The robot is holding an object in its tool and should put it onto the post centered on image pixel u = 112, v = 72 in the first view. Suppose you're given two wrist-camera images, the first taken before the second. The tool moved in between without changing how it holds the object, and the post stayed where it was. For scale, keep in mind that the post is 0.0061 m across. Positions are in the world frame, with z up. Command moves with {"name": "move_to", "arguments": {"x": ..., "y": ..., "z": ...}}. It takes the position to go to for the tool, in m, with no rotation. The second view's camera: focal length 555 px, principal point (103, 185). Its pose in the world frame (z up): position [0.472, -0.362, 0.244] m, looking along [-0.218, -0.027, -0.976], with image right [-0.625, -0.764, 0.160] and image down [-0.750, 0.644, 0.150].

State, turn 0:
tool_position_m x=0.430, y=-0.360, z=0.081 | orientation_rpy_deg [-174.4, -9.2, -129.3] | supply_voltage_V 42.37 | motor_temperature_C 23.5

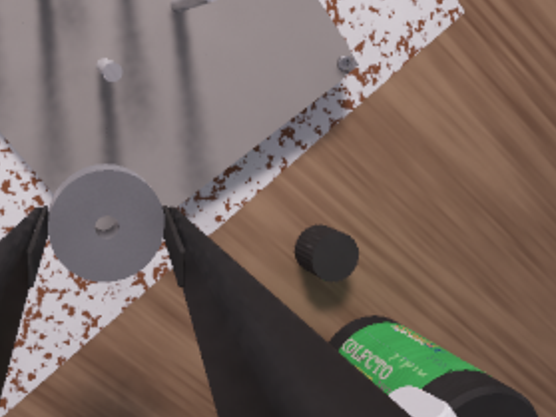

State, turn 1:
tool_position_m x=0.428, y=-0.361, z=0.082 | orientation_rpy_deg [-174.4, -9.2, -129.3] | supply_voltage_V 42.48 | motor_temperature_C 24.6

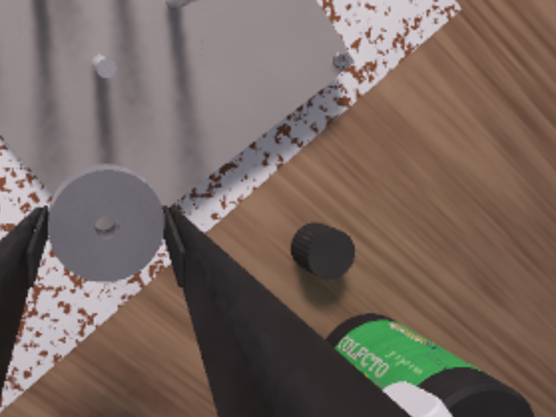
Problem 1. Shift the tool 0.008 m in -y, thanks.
{"name": "move_to", "arguments": {"x": 0.428, "y": -0.369, "z": 0.082}}
